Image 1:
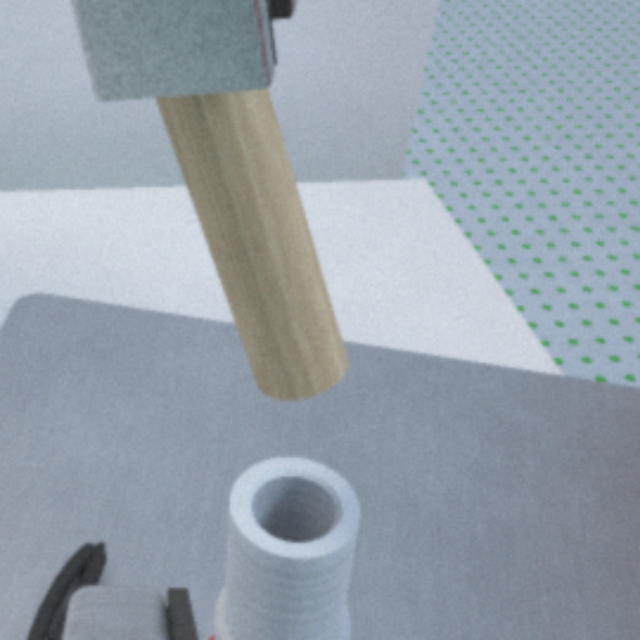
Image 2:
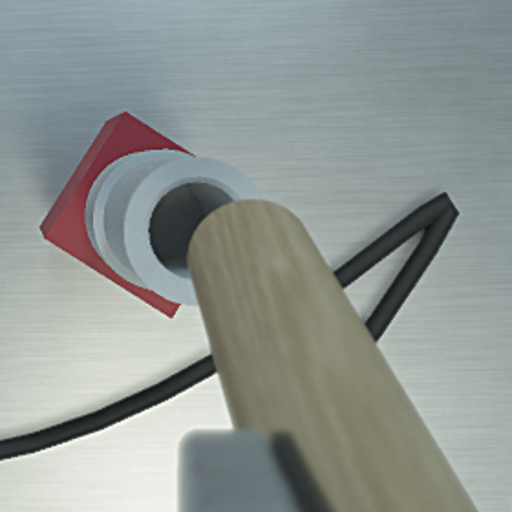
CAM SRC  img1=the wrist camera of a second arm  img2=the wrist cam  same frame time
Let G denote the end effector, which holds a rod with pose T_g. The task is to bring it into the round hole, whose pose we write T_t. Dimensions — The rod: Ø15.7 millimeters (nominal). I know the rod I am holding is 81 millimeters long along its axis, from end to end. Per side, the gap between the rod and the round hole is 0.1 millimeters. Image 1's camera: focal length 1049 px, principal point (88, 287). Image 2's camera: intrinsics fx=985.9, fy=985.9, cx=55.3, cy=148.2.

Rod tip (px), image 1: (301, 369)
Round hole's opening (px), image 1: (294, 505)
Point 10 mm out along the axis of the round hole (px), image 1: (297, 469)
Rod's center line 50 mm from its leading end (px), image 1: (214, 103)
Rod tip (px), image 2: (249, 256)
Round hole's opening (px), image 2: (197, 231)
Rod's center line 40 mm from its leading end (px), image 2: (329, 440)
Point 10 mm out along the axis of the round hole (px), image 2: (210, 235)
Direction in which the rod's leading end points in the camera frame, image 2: [0.01, -0.30, 0.95]
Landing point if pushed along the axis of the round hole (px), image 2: (198, 238)
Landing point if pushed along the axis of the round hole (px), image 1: (288, 504)

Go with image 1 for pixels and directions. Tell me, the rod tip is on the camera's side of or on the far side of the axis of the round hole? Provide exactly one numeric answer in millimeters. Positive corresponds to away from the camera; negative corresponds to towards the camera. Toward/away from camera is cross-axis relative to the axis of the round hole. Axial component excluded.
0.0

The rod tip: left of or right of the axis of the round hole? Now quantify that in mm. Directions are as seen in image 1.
Left, 1.1 mm

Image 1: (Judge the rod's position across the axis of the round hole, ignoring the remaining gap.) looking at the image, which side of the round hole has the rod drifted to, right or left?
left

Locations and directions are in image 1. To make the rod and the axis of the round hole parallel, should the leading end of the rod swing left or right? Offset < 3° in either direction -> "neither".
Left

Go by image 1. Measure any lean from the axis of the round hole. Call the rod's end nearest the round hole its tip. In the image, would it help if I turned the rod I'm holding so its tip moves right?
No

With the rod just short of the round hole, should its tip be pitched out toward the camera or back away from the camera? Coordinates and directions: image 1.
Back away from the camera

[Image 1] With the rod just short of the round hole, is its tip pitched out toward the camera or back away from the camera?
Out toward the camera
